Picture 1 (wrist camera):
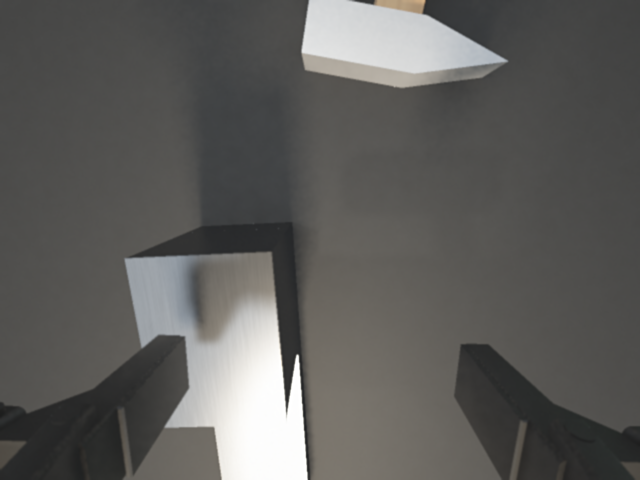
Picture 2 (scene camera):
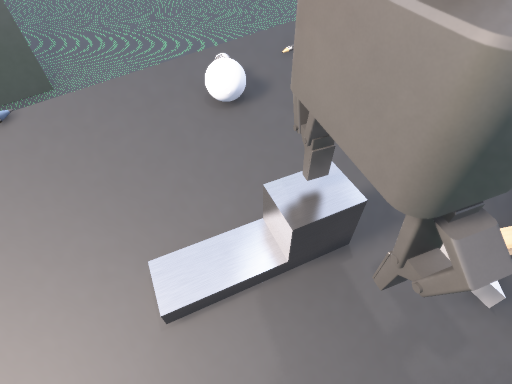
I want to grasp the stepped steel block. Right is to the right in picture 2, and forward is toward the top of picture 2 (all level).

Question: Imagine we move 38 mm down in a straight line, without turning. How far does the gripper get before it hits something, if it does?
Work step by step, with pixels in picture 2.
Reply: Path of the gripper's tip: (347, 219) to (336, 248)
Height above the table: 76 mm to 38 mm
After 13 mm, a finger hits the stepped steel block at (305, 192).
Answer: About 13 mm
